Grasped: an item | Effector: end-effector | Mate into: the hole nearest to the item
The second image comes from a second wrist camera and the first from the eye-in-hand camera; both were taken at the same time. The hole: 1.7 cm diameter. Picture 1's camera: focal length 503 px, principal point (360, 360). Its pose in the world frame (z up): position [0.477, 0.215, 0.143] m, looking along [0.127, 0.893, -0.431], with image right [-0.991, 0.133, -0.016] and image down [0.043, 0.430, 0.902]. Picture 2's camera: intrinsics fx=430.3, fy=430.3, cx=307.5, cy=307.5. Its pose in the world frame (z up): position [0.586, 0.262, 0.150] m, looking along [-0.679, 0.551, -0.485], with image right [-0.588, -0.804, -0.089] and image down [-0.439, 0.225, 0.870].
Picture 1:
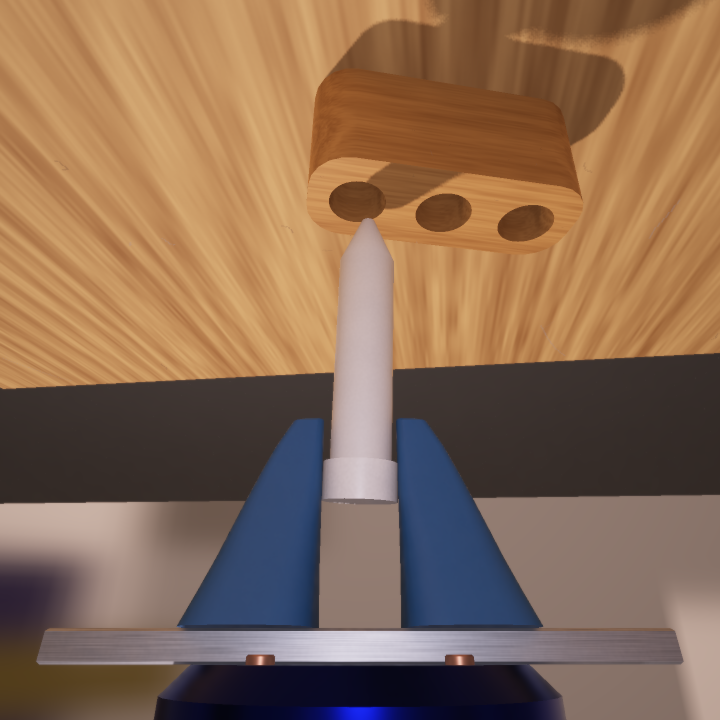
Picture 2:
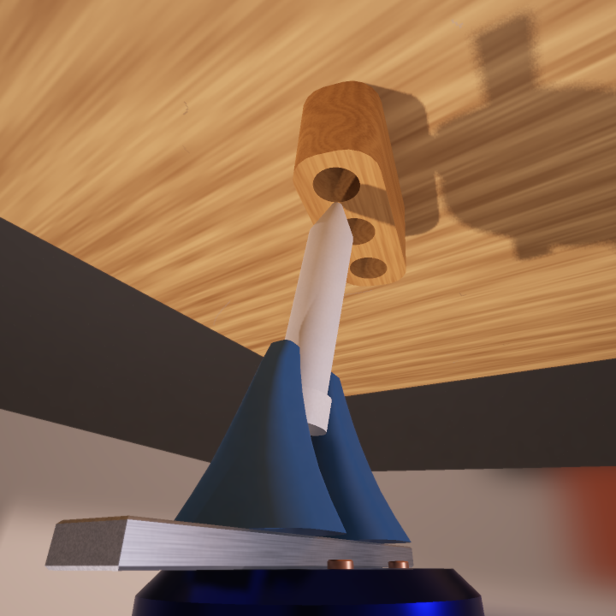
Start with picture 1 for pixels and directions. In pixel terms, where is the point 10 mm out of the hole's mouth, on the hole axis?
(356, 229)

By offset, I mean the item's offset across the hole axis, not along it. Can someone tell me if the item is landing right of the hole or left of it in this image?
It's landing right of it.

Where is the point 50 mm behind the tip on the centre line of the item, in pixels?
(363, 385)

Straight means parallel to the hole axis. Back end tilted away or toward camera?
away

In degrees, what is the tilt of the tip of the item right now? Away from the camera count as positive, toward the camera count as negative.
-6°

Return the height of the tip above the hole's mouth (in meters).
0.007 m

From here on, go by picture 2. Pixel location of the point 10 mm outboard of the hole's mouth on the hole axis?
(334, 206)

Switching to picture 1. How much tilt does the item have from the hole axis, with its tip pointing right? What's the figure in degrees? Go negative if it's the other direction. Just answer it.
1

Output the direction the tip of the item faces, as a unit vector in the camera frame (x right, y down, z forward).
[0.03, -0.94, 0.34]

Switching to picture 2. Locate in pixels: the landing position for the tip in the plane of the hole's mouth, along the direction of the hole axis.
(338, 192)

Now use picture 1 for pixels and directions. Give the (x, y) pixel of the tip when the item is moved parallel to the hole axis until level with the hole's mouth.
(368, 204)

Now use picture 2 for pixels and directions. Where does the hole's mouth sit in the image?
(336, 185)

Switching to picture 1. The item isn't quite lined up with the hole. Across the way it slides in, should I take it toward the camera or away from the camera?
toward

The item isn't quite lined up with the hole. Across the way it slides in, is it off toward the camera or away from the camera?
away

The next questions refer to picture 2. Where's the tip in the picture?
(337, 206)

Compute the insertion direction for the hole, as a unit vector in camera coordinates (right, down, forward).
[0.09, -0.87, 0.49]

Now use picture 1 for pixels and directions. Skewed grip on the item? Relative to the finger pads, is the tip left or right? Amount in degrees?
Right, 2°

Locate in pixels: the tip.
(368, 222)

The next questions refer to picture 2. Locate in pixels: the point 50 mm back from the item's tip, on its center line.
(312, 331)

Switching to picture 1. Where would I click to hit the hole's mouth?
(357, 202)

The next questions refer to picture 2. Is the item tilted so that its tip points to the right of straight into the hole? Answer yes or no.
yes

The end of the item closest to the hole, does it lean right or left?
It leans right.
